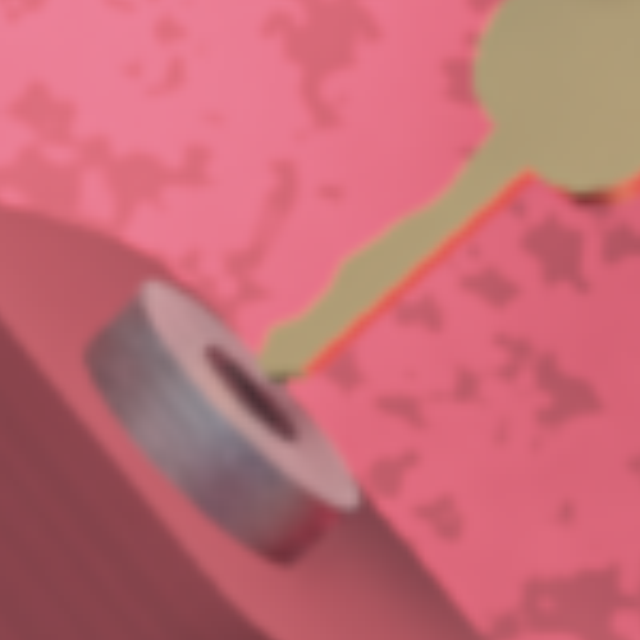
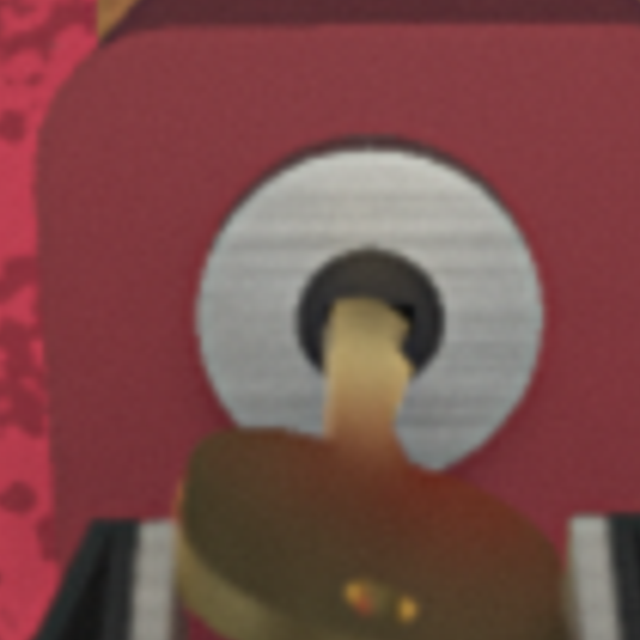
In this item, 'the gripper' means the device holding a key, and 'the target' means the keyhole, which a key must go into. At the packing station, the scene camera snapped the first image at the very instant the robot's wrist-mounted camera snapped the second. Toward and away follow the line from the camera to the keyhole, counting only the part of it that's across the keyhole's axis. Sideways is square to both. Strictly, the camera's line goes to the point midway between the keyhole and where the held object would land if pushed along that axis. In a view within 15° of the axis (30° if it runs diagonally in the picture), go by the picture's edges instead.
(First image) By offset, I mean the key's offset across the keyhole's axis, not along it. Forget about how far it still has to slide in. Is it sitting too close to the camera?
Yes
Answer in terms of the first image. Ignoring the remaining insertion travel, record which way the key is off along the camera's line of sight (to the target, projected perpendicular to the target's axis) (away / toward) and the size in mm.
Toward, 1 mm
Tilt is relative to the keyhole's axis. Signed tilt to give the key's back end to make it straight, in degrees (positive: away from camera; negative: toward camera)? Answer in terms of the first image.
-6.7°
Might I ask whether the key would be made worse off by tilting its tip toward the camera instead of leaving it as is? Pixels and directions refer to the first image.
Yes
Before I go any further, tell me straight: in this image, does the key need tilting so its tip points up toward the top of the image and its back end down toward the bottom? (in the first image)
No
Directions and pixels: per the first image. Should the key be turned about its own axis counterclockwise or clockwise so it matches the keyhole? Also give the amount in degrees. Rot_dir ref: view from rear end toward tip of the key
18.9° counterclockwise
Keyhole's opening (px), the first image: [251, 394]
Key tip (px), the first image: [265, 373]
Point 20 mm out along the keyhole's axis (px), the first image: [409, 240]
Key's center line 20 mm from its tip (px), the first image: [433, 223]
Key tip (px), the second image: [369, 310]
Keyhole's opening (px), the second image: [370, 321]
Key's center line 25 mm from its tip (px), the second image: [371, 442]
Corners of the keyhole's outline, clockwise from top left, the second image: [326, 305], [413, 304], [414, 336], [327, 337]
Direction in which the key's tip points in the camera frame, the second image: [-0.03, -0.42, 0.91]
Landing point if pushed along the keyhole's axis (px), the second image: [369, 302]
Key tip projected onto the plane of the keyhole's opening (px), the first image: [245, 393]
